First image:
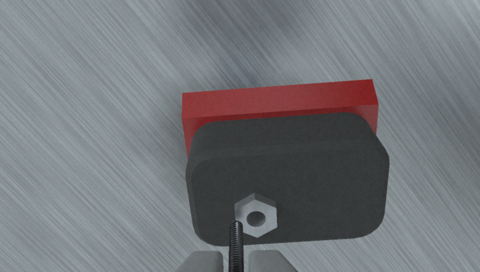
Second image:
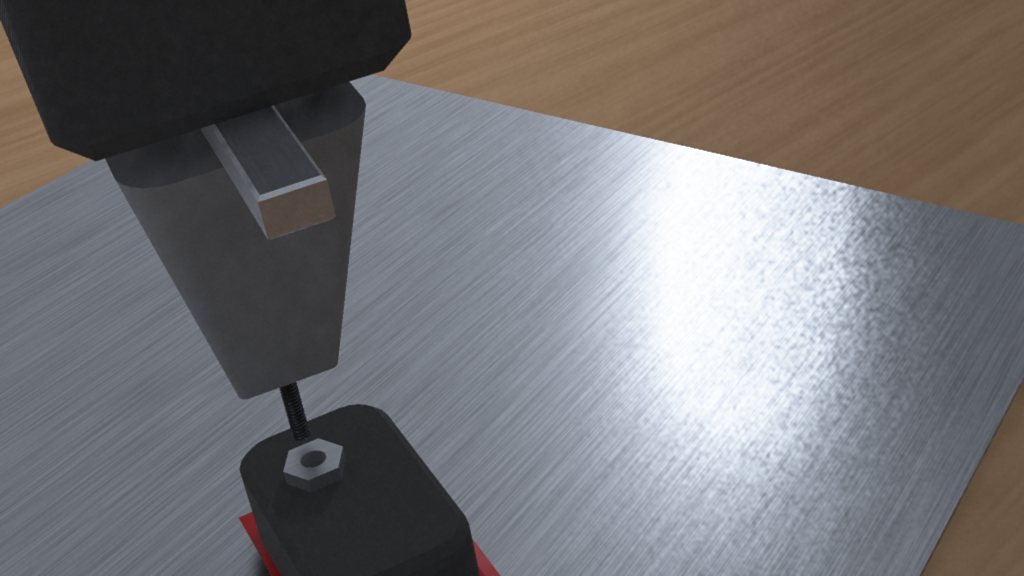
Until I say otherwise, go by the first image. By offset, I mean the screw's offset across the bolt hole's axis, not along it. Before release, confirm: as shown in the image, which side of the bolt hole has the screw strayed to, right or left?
Left
